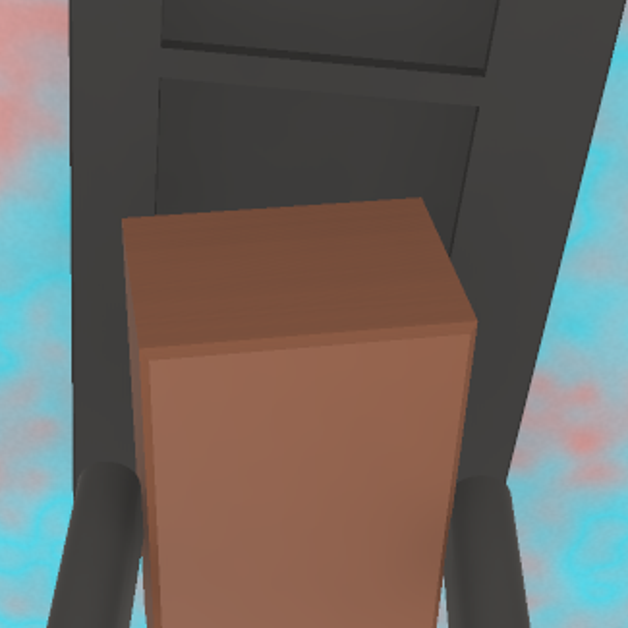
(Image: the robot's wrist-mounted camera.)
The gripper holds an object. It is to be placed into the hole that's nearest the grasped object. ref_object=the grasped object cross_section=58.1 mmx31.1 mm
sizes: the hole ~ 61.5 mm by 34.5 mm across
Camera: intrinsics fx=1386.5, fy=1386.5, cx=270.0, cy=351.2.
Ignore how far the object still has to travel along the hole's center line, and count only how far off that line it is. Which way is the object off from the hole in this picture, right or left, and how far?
Left, 2.5 mm
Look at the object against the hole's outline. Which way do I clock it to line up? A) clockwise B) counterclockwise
A
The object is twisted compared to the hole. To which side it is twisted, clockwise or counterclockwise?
Counterclockwise
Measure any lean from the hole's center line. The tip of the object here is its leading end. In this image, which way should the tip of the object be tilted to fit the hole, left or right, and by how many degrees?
Right, 11 degrees
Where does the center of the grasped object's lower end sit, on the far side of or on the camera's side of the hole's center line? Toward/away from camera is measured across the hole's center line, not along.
Far side
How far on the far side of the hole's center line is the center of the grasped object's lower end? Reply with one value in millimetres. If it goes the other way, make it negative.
4.9
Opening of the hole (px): [293, 322]
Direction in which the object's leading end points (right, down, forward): [-0.15, -0.61, 0.78]
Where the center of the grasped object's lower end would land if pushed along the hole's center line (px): [272, 353]
